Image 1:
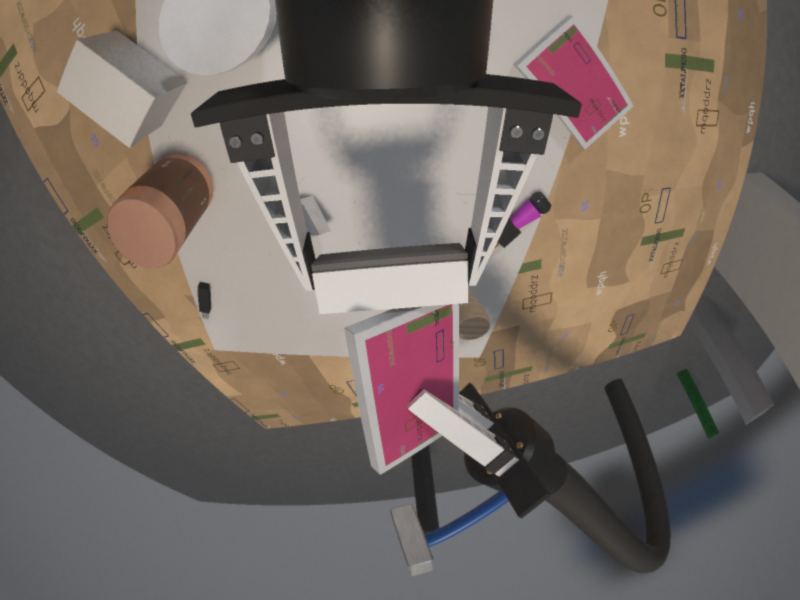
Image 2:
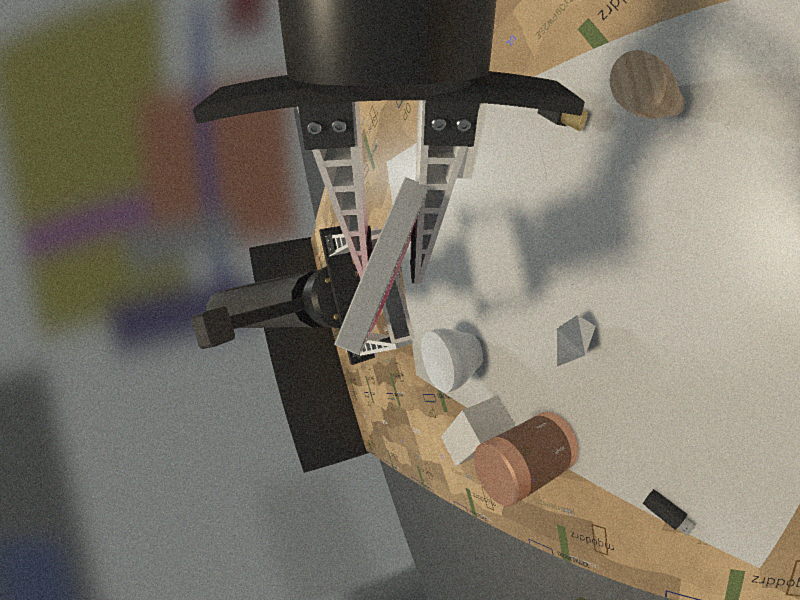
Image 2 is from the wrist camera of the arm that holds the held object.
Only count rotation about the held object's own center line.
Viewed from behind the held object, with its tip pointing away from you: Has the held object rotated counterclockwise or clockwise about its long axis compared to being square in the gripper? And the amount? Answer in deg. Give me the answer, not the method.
Clockwise, 24°
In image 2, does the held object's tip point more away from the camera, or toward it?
Away
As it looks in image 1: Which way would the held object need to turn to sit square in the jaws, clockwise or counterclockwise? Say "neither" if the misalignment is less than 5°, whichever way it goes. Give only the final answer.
Clockwise
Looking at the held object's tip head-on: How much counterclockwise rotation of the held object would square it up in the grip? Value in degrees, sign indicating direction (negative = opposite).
-24
